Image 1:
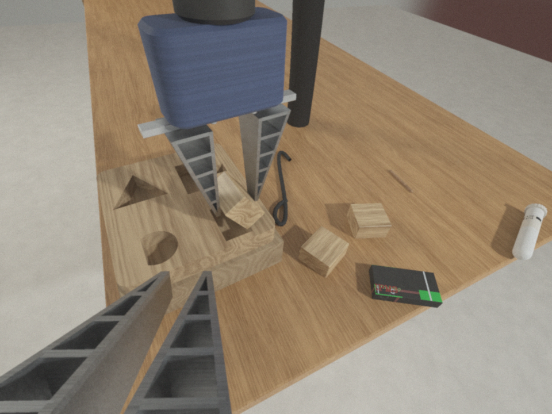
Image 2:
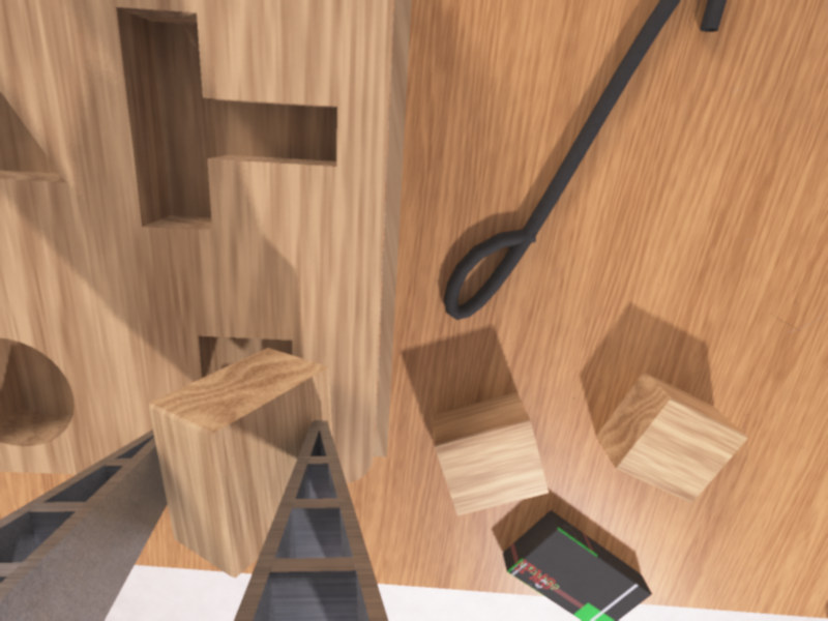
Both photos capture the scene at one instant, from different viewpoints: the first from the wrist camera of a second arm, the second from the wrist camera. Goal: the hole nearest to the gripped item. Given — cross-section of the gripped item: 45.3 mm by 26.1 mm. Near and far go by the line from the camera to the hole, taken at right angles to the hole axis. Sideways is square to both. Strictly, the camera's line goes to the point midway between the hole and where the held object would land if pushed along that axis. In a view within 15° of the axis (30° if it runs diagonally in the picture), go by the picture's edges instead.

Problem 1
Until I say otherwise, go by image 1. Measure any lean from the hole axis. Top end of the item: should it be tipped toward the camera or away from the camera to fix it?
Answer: away
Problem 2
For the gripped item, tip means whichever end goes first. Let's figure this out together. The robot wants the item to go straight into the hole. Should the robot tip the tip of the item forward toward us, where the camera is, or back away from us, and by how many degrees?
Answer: Forward toward us, 15 degrees.
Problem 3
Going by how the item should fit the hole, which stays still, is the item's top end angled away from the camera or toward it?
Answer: The top end is angled 15 degrees toward the camera.
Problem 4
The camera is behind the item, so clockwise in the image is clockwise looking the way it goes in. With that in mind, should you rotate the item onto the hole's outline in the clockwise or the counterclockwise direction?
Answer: Rotate it in the clockwise direction.
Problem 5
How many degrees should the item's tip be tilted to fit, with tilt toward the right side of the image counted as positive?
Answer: -30°
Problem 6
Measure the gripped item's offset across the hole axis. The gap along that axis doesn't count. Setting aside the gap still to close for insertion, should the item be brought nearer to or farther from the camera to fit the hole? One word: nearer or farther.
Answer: nearer
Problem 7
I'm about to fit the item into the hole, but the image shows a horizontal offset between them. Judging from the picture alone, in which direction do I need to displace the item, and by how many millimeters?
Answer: Left, 19 mm.
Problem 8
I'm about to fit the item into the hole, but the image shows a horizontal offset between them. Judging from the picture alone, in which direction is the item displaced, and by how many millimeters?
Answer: Right, 19 mm.
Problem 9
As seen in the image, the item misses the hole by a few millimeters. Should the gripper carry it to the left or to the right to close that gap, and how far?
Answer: To the left, 19 mm
